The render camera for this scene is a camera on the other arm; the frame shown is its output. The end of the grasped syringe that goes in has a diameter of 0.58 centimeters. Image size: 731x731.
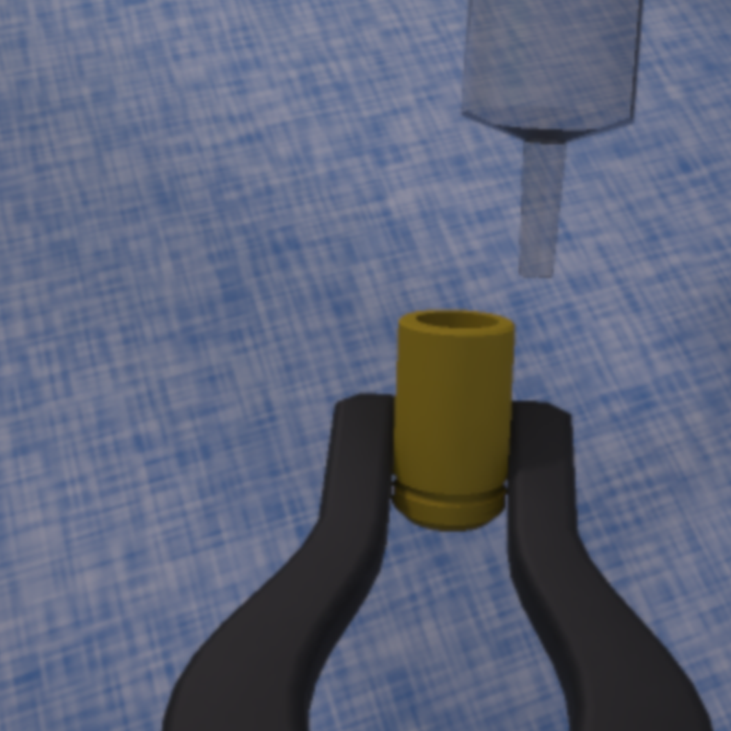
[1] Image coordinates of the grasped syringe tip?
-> [535, 276]
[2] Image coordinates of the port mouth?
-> [457, 319]
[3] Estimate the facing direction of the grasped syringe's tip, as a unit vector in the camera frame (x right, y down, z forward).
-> [-0.06, 0.99, 0.09]
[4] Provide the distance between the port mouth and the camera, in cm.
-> 11.4 cm
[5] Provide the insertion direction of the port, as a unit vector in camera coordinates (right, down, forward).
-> [-0.04, 0.98, 0.21]
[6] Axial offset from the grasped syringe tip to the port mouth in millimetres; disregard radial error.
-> 3 mm
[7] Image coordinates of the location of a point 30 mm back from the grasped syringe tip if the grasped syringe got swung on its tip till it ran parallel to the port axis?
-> [550, 44]
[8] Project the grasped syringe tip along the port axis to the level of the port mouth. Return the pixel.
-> [534, 296]
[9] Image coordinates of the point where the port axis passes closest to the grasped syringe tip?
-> [458, 297]
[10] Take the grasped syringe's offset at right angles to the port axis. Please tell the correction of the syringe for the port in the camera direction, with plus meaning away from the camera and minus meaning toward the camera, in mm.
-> -19 mm
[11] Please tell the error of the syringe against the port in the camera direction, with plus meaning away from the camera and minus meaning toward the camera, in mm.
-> +19 mm
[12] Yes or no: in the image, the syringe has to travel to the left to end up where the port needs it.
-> Yes
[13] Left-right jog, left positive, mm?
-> 9 mm
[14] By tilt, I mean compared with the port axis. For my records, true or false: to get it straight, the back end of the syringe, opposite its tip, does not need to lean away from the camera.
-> True
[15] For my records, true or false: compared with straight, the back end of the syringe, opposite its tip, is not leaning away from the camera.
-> False
